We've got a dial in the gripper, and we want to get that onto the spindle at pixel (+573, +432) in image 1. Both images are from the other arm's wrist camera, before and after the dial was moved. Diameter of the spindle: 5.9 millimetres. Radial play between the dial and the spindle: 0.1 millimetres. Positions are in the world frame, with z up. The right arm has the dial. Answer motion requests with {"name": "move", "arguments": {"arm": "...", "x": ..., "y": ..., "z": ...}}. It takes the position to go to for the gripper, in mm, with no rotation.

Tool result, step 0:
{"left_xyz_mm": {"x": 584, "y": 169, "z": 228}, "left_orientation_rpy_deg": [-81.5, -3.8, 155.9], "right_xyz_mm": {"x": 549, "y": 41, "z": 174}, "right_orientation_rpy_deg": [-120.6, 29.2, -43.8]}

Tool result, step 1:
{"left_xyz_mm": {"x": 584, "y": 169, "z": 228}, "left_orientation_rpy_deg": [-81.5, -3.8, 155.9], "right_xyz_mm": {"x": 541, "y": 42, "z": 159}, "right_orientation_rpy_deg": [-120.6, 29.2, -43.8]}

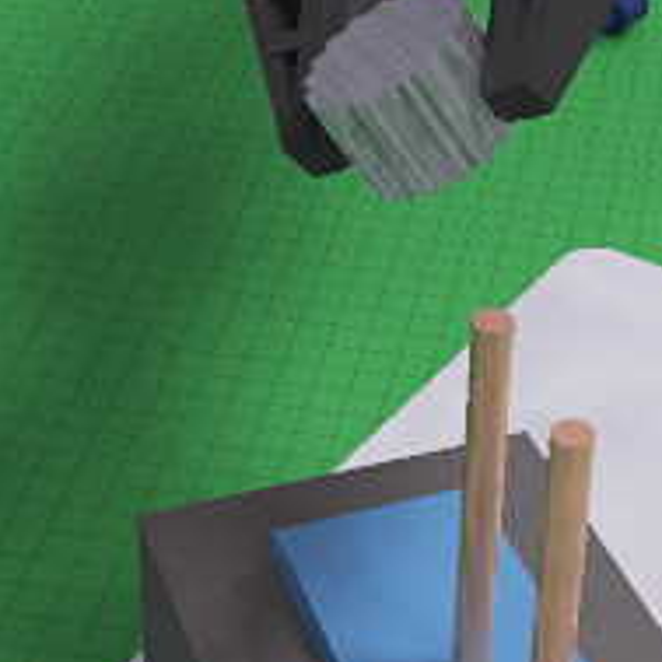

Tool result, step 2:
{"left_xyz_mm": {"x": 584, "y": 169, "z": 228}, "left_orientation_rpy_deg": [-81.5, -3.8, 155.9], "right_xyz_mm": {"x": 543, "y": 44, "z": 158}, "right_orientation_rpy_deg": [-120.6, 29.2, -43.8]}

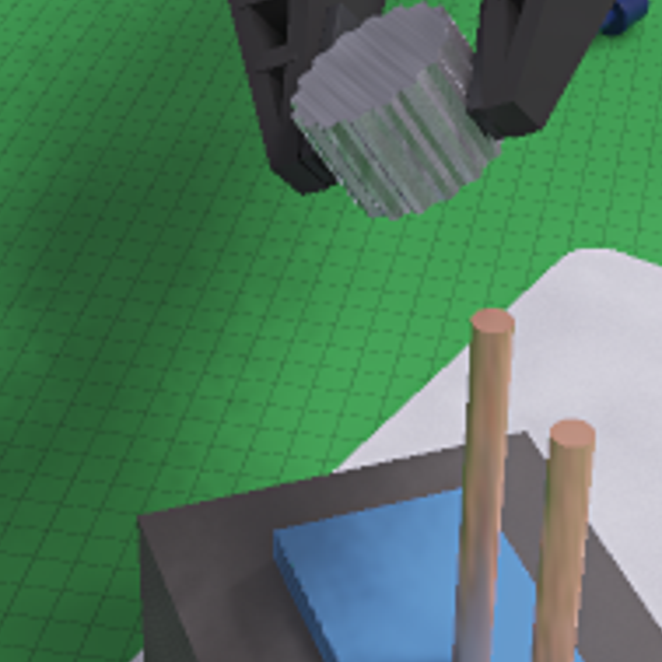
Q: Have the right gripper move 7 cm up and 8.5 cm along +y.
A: {"name": "move", "arguments": {"arm": "right", "x": 543, "y": 129, "z": 228}}
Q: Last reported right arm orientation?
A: [-120.6, 29.2, -43.8]
